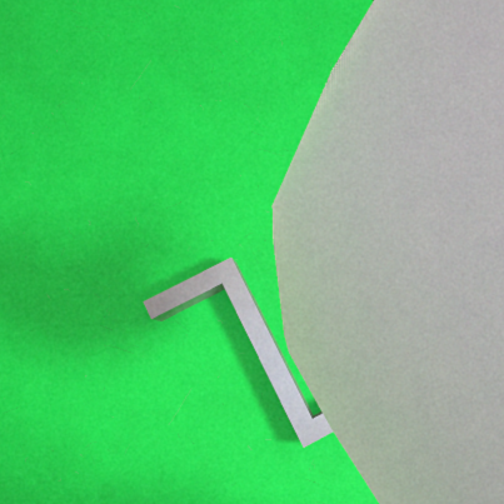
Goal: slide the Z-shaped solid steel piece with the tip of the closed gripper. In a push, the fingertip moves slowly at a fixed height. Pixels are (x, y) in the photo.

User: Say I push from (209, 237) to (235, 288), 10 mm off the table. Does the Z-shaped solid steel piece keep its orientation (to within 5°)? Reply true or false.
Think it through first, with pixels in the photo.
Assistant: In the photo, it goes mostly down.
The center of mass is at (268, 349).
The push's line passes through the center of mass.
Pushing down, through the center of mass, slides it with almost no turn.
Answer: true
